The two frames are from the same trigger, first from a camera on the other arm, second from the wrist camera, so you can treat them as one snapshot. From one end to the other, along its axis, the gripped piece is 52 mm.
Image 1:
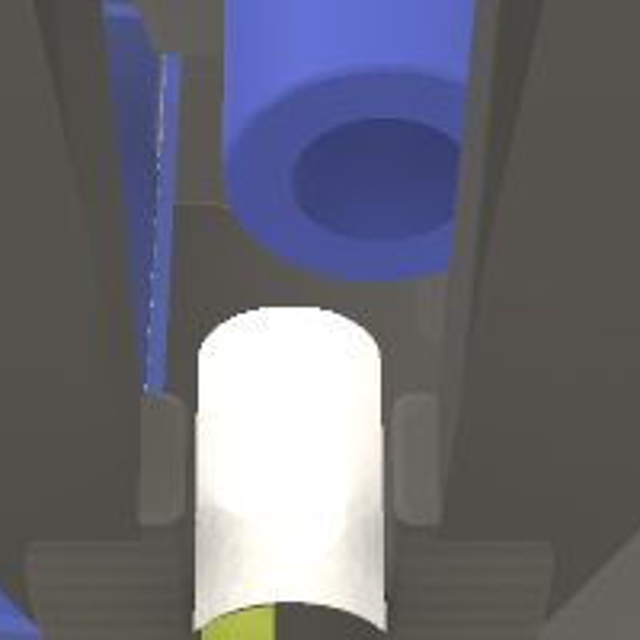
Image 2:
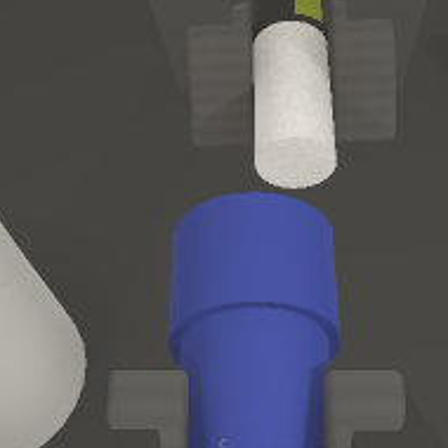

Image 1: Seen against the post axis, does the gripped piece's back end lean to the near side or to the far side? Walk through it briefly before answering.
Leading end at [382, 181]
10 mm back along its center line: [379, 58]
If it were straight, that would be at [379, 54]
The difference has a component of 4.5 px to the far side
At about 10.97 px/mm, that's 4.5 / 10.97 = 0.4 mm
Its back end leans asin(0.4 / 10) = 2° that way, so its leading end points to the near side
So: far side
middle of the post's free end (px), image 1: [289, 361]
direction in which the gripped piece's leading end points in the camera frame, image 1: [0.01, 0.87, -0.49]
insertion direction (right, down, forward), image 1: [0.01, 0.89, -0.45]
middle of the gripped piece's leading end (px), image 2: [252, 235]
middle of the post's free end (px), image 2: [295, 163]
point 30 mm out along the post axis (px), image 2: [306, 398]
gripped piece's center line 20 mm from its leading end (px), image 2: [255, 410]
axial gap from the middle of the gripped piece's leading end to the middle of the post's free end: 11.8 mm
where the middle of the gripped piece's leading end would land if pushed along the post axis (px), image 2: [252, 154]
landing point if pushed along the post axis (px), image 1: [385, 340]

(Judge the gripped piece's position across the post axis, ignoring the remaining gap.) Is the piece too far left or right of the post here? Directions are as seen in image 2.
left

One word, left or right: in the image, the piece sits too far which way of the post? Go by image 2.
left

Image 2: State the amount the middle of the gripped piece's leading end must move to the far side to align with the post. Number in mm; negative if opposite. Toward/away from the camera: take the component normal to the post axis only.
2.1
